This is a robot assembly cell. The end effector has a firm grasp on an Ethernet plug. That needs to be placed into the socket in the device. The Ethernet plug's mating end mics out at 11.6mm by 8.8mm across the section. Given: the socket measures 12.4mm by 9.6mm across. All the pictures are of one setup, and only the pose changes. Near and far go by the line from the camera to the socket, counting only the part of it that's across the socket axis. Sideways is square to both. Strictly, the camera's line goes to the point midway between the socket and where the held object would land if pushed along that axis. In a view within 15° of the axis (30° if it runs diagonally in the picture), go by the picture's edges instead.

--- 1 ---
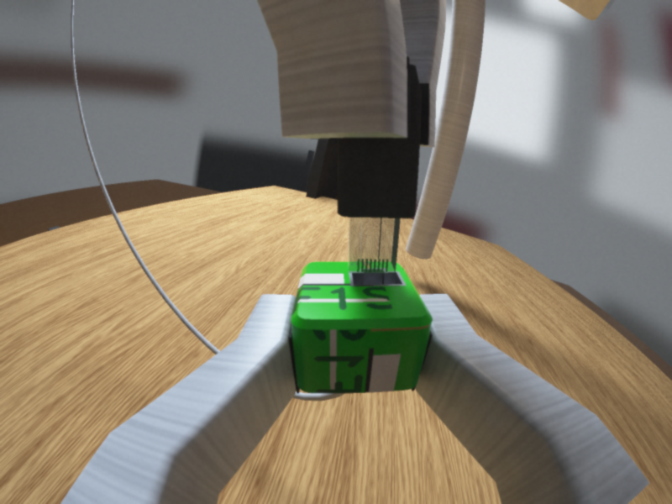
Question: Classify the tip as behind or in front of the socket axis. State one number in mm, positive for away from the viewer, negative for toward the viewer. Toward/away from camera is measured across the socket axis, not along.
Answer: 0
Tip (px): (370, 268)
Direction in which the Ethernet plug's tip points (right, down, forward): [-0.01, 0.93, 0.38]

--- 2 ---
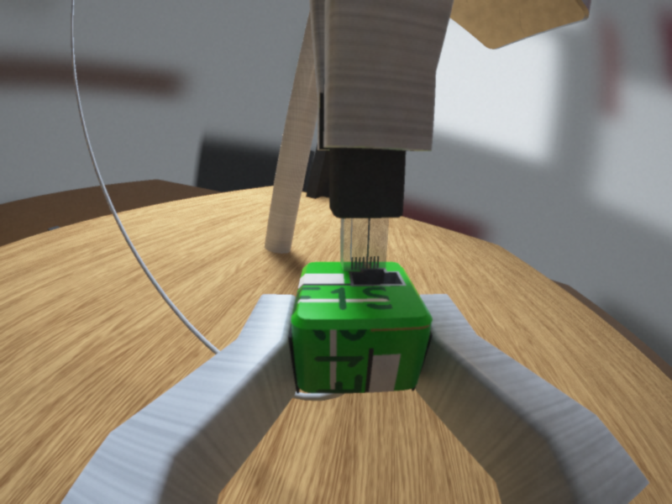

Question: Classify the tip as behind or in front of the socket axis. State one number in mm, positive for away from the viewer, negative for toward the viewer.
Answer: 6
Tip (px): (362, 266)
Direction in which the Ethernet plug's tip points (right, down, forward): [-0.01, 0.94, 0.34]

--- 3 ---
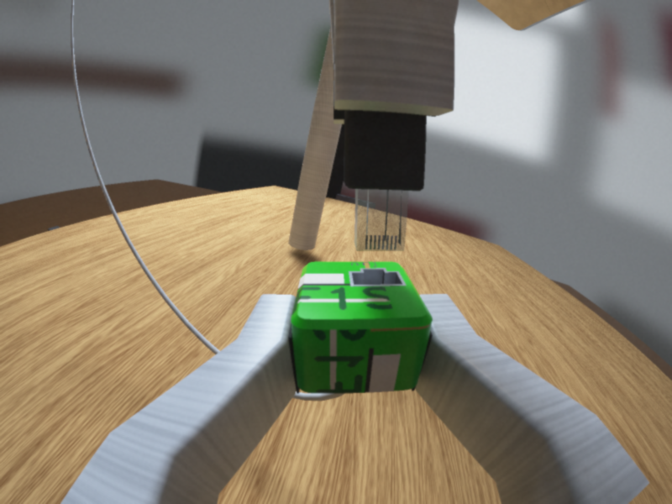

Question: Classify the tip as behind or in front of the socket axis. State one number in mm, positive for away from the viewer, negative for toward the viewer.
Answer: 0
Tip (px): (378, 247)
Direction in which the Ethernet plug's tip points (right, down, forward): [-0.01, 0.94, 0.34]

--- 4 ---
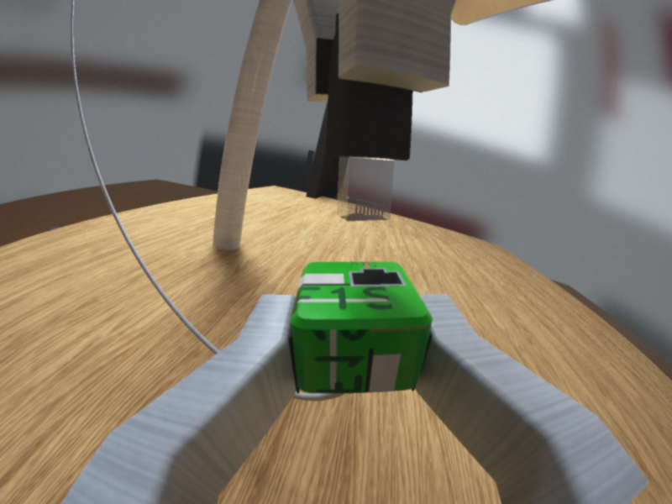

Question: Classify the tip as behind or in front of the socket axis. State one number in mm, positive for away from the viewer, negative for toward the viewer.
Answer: 3
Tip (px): (363, 217)
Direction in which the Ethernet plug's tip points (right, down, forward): [-0.04, 0.94, 0.34]

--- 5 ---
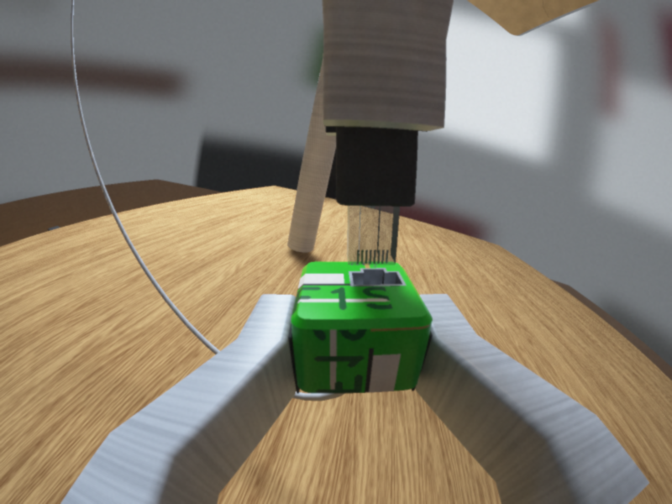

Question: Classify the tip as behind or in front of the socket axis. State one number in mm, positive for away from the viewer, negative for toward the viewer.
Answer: 0
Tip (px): (370, 260)
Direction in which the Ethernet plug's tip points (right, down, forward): [0.00, 0.94, 0.34]

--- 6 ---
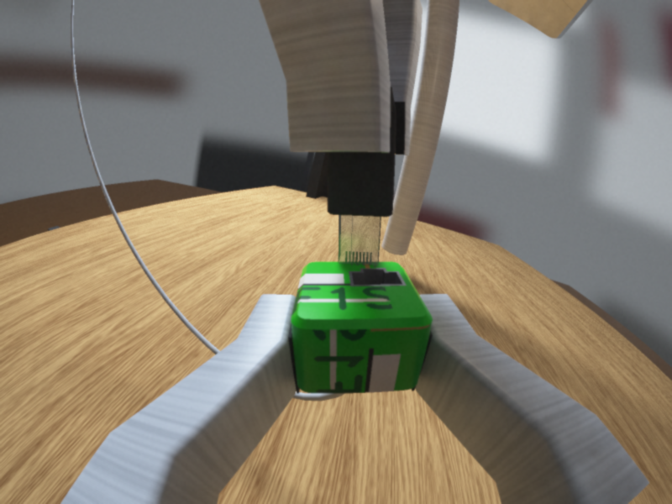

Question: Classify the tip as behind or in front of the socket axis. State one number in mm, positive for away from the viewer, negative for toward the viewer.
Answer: 11
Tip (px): (358, 260)
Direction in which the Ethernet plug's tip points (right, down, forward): [-0.01, 0.94, 0.34]

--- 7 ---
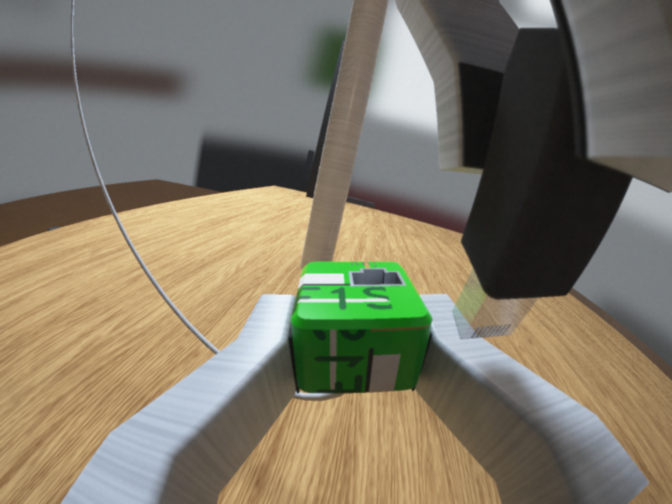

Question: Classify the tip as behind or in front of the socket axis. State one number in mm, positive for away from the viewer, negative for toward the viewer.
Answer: -17
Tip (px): (481, 324)
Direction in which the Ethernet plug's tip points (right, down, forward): [-0.02, 0.76, 0.65]

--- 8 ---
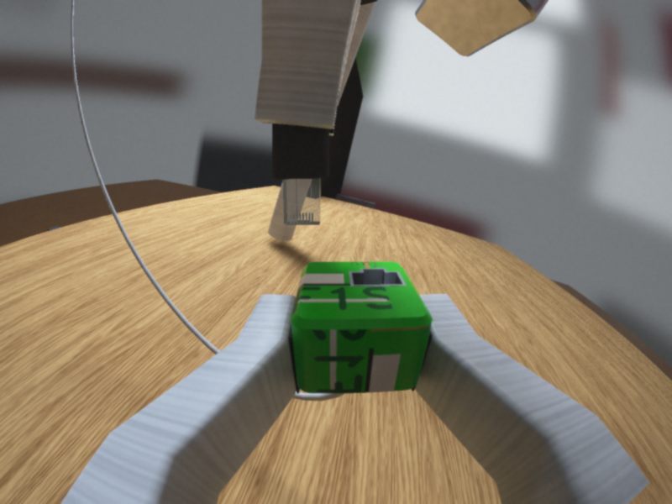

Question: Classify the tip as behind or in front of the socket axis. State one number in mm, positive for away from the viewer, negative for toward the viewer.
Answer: 25
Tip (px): (302, 223)
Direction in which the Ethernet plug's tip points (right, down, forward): [0.00, 0.95, 0.30]
